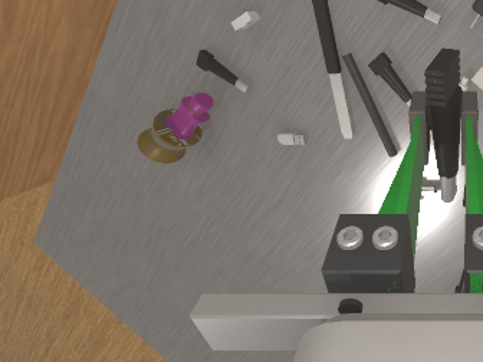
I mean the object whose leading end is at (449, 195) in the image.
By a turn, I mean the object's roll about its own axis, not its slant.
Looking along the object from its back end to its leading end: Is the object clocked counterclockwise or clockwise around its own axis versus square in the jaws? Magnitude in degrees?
16° clockwise

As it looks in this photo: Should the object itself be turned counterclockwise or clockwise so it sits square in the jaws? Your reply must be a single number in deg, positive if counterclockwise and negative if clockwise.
16

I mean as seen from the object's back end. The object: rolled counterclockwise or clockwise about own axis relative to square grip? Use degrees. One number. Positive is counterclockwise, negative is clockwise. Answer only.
-16

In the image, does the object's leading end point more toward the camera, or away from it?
Away

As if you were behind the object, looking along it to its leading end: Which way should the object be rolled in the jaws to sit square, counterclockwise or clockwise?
Counterclockwise
